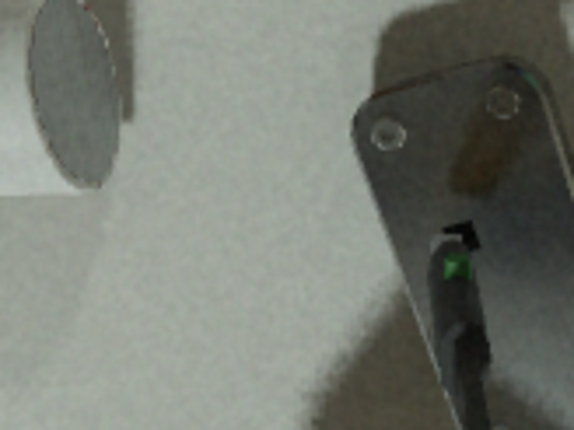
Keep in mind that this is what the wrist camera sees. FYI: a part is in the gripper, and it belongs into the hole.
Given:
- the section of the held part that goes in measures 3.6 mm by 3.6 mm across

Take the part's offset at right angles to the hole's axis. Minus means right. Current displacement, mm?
0.8 mm
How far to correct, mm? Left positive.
-0.8 mm
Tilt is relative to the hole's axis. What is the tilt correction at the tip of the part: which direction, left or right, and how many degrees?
Right, 11°
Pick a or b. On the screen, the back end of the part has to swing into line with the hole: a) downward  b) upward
b
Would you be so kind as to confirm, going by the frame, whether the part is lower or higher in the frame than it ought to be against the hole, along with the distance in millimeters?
Higher, 0.8 mm
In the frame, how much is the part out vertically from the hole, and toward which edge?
0.8 mm, toward the top edge
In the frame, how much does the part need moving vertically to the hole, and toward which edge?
0.8 mm, toward the bottom edge
